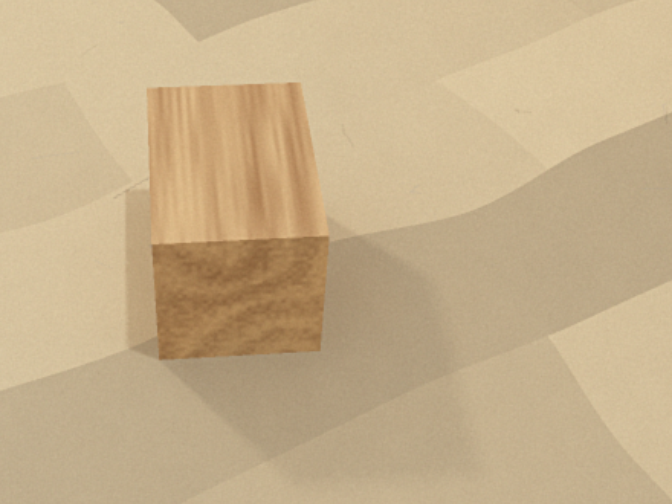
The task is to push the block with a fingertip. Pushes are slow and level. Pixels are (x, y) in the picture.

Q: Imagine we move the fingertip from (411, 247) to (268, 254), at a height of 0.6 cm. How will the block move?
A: It slides along with almost no turn.
